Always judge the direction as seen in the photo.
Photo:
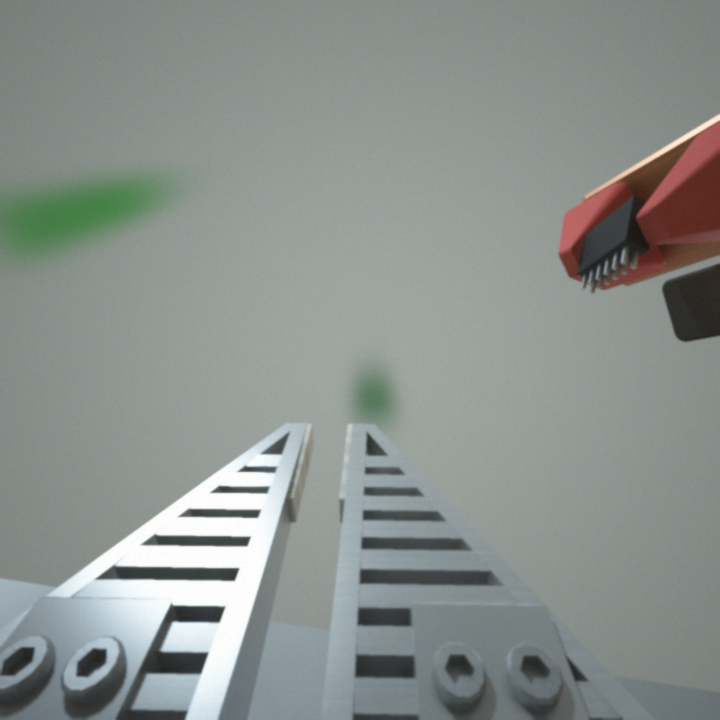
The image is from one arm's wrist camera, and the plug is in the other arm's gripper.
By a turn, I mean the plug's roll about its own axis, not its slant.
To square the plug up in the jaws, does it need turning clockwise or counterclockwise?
Clockwise
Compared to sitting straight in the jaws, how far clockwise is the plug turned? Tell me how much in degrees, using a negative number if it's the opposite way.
-14
